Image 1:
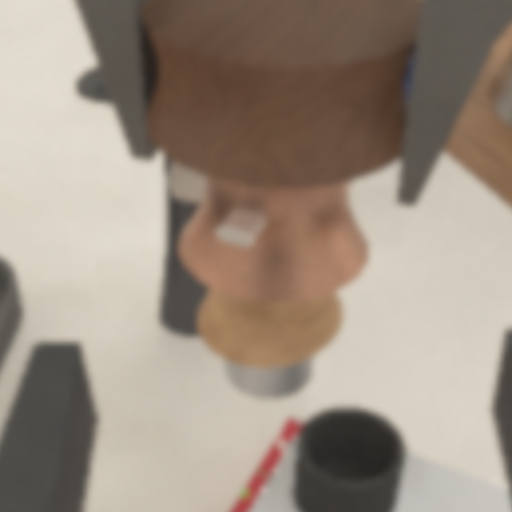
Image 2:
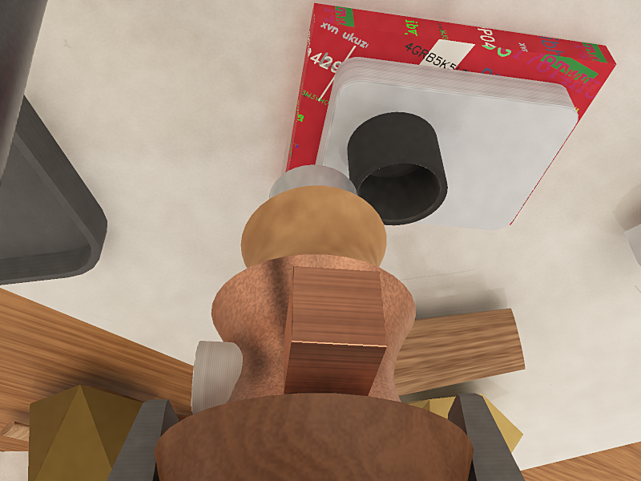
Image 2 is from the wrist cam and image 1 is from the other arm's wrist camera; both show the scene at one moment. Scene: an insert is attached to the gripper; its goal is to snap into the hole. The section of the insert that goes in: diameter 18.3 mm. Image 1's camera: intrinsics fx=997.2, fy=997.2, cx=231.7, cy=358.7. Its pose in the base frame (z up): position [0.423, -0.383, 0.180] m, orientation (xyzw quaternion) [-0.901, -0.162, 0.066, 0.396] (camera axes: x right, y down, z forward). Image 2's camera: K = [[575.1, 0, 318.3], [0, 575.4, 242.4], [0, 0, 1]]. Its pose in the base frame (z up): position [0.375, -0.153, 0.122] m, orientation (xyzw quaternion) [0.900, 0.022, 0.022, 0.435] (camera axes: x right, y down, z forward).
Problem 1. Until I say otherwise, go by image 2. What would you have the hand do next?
Swing the insert's back end 3 deg further from the camera, pivoting on its leading end. Shift the insert 18.5 mm to the right and 10.1 mm further from the camera. Then guide it straight in.
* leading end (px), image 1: [268, 371]
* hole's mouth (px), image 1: [351, 445]
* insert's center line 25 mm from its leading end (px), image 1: [273, 270]
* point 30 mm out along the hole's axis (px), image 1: [366, 332]
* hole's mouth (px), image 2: [398, 194]
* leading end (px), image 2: [313, 196]
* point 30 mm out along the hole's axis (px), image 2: [415, 306]
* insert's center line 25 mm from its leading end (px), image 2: [313, 294]
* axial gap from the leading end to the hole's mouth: 7.7 mm
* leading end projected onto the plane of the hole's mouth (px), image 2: [312, 170]
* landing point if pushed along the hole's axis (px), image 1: [267, 397]
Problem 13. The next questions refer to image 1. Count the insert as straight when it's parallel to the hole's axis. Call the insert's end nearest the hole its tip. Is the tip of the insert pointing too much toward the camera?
Yes
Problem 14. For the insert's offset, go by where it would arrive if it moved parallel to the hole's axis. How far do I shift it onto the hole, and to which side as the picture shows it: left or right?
17.9 mm to the right
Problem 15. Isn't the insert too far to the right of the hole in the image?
No
